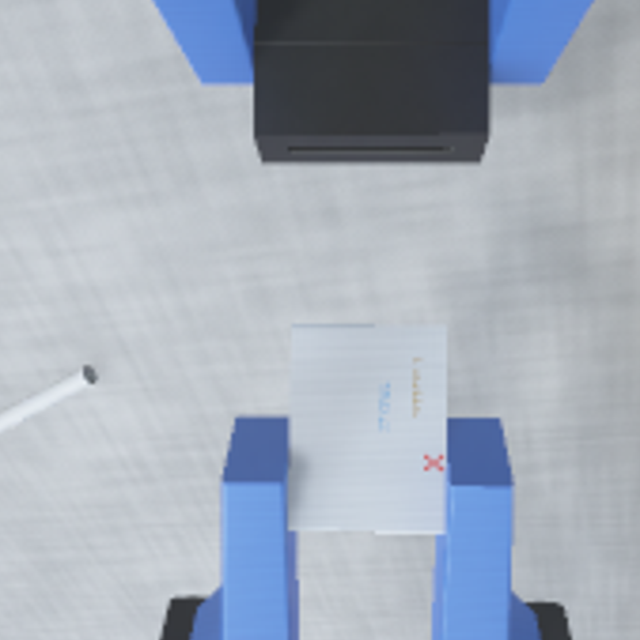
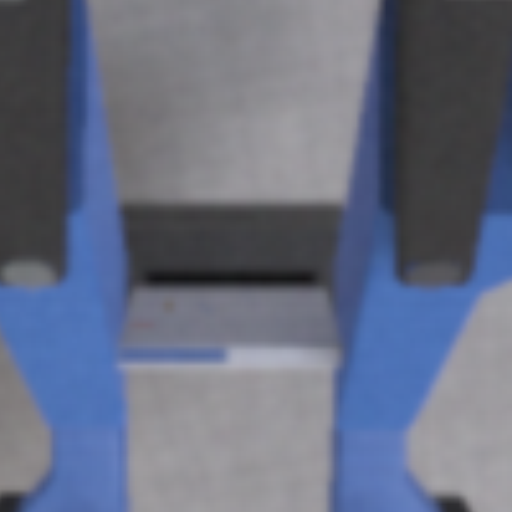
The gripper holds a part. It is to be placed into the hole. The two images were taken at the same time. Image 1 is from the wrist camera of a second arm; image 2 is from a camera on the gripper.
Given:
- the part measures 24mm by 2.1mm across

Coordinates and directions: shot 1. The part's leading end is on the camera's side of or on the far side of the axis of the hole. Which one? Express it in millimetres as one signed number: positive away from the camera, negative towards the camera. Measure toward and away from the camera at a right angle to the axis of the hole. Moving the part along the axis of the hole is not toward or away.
3
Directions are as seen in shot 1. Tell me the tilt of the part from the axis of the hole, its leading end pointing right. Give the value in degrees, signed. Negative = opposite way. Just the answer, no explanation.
0
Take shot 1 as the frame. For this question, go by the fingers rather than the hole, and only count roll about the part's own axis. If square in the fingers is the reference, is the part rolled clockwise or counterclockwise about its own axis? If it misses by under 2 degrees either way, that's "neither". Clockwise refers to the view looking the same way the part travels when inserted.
neither
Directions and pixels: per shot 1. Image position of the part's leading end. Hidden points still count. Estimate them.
x=369, y=325
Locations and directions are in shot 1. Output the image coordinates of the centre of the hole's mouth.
x=370, y=150
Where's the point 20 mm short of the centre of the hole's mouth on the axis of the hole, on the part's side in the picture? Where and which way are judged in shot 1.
x=369, y=278
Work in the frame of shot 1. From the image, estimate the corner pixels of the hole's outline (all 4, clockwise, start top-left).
x=291, y=147, x=451, y=147, x=449, y=152, x=292, y=152
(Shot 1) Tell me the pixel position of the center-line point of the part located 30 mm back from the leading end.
x=366, y=518
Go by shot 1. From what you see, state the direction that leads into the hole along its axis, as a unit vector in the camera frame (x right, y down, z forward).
[0.01, -1.00, 0.04]
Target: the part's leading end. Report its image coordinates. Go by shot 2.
x=229, y=298
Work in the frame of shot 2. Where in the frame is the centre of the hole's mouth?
x=230, y=281
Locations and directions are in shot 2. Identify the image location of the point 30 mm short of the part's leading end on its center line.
x=229, y=351
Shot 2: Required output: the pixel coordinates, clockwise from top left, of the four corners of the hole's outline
x=145, y=271, x=316, y=271, x=315, y=290, x=145, y=290
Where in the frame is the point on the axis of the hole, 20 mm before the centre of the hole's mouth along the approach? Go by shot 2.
x=229, y=308
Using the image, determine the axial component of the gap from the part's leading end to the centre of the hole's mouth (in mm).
27 mm
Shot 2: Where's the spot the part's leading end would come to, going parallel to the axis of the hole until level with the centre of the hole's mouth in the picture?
x=230, y=261
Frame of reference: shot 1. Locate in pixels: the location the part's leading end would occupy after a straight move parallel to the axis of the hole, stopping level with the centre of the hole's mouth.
x=370, y=155
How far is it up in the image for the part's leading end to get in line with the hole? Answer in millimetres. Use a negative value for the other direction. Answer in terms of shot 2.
-3
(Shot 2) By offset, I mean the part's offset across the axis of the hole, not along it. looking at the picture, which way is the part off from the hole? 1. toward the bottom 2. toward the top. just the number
2
